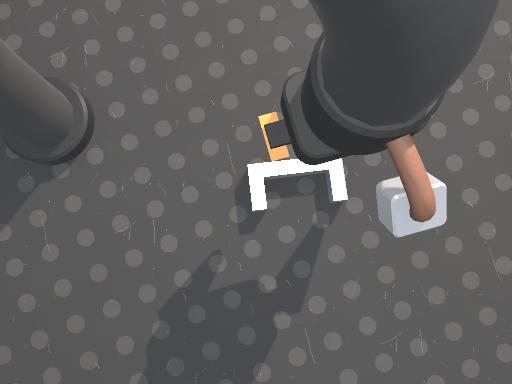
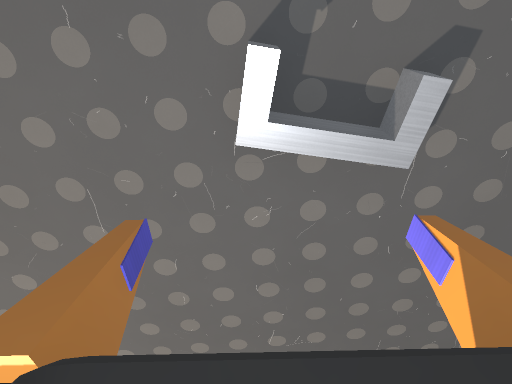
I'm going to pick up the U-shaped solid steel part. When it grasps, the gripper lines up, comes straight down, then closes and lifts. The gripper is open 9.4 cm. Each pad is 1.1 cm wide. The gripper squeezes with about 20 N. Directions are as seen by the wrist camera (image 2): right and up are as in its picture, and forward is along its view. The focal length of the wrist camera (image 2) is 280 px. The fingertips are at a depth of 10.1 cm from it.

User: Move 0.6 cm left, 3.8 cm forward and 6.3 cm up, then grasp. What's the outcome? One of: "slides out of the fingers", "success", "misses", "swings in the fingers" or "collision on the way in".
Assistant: success

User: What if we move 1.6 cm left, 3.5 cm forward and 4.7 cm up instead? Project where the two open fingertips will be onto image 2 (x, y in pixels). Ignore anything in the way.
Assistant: [144, 124] and [338, 122]

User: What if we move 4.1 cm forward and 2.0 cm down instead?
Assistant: [179, 258] and [364, 255]

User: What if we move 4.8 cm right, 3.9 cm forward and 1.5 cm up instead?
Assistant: [275, 189] and [462, 186]

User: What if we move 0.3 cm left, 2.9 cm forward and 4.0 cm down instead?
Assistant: [166, 309] and [368, 305]
